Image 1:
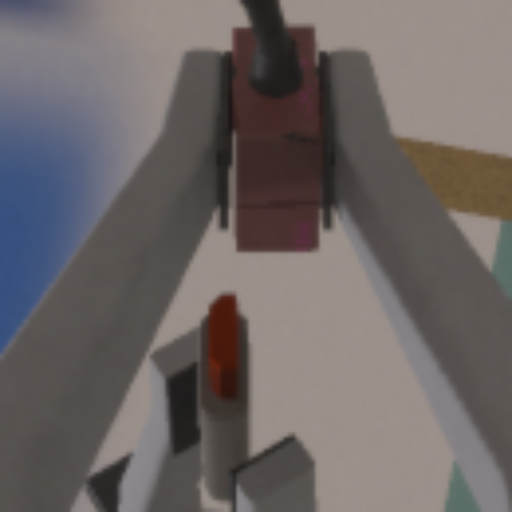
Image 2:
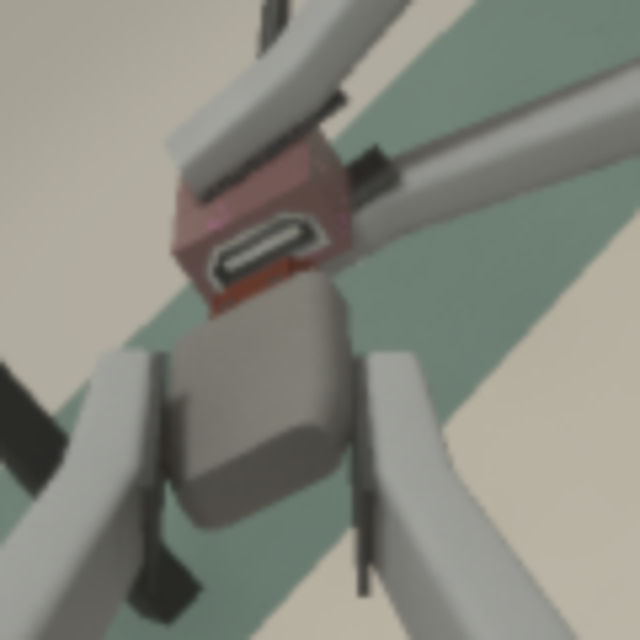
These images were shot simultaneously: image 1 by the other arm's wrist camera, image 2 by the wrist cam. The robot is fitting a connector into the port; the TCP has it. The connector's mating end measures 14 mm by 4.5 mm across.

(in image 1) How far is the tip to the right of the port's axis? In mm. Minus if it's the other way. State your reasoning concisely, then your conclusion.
Tip at (223, 330), port at (274, 193)
Gap along the axis ≈ 27.1 mm
Pushed straight in, it lands at (220, 220)
Its miss has a component of 54.8 px to the left
Scale that way ≈ 6.93 px/mm
Offset = 54.8 / 6.93 = 7.9 mm
So: -7.9
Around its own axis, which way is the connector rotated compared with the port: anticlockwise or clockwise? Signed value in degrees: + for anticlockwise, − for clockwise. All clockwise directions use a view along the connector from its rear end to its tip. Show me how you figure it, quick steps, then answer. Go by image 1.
Across its tip, its midline runs from (208, 330) to (237, 330)
Matched to the port, that would run from (208, 330) to (237, 330)
So it's rolled about 0°
So: 0
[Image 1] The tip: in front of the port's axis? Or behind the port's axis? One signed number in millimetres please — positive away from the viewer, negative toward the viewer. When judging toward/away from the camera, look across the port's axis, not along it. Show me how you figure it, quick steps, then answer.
Image 1: tip at (223, 330), port at (274, 193)
Image 2: tip at (261, 289), port at (262, 250)
Let g be the gap along the axis, d the offset away from image 1's camera, and s the offset to the right in image 1
s ≈ -7.9 mm
In image 1 it looks 21.3 mm out along the axis: 0.64 g - 0.77 d - 0.02 s = 21.3
In image 2 it looks 4.4 mm out along the axis: 0.47 g + 0.47 d + 0.75 s = 4.4
Solving: g = 27.0 mm, d = -5.0 mm
So: -5.0
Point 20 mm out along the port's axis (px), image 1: (273, 276)
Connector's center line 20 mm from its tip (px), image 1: (225, 399)
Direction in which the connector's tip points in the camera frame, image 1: [0.01, -0.74, -0.67]
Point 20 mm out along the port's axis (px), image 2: (261, 327)
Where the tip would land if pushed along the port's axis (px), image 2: (262, 186)
